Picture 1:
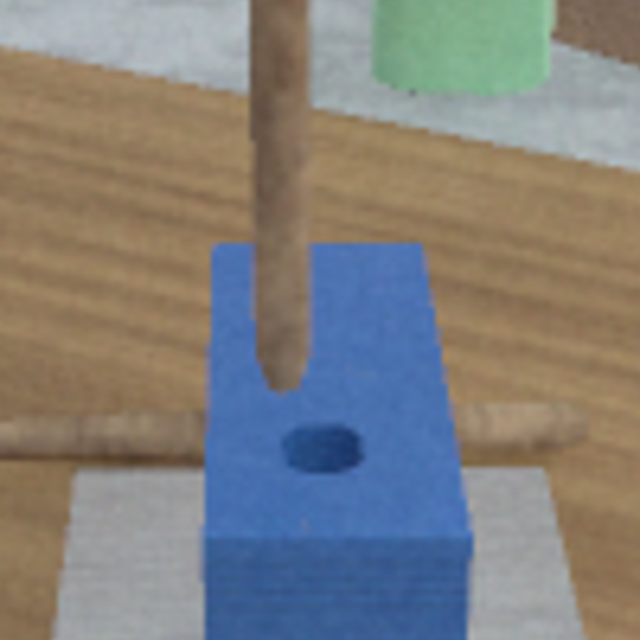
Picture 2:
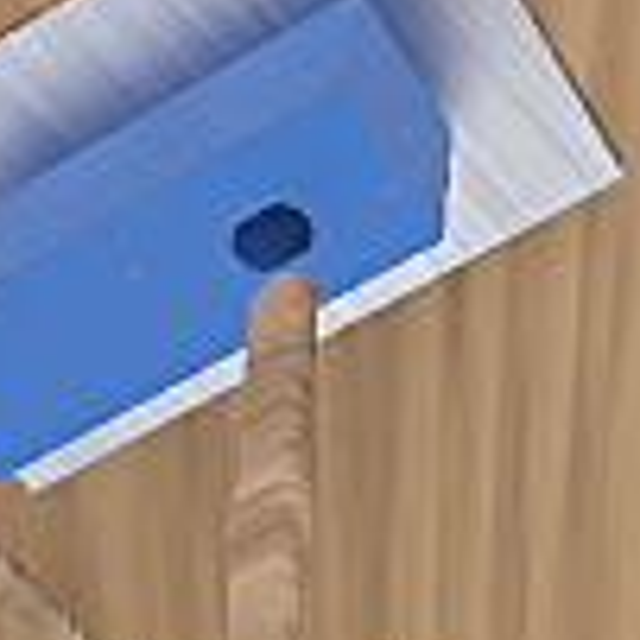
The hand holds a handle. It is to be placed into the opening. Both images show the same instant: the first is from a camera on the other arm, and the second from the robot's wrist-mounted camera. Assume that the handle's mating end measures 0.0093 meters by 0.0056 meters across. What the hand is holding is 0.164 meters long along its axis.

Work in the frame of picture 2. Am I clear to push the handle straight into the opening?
No. Tilt the handle's tail end 4.2° left and 3.2° farther from the camera, pivoting on its leading end. Shift the handle 3 mm left and 3 mm closer to the camera. Then guide it straight in.

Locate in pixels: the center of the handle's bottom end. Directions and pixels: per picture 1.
(283, 379)

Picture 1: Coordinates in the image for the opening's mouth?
(322, 448)

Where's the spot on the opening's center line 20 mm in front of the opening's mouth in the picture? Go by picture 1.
(326, 264)

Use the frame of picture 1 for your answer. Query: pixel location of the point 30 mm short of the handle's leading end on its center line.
(280, 97)

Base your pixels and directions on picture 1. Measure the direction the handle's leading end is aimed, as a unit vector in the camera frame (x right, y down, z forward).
[0.03, 0.81, 0.59]

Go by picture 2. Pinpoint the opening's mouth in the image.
(272, 238)

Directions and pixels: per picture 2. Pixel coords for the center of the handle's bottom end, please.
(284, 287)

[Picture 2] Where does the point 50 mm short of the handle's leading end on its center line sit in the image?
(273, 472)

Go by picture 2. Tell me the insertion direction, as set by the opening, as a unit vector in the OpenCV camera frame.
[-0.06, -0.57, 0.82]

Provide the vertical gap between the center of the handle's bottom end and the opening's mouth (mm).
8 mm

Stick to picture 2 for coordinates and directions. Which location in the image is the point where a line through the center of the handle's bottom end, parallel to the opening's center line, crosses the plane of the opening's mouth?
(290, 261)

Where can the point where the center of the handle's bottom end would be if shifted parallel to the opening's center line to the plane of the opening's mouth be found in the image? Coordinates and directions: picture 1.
(282, 449)
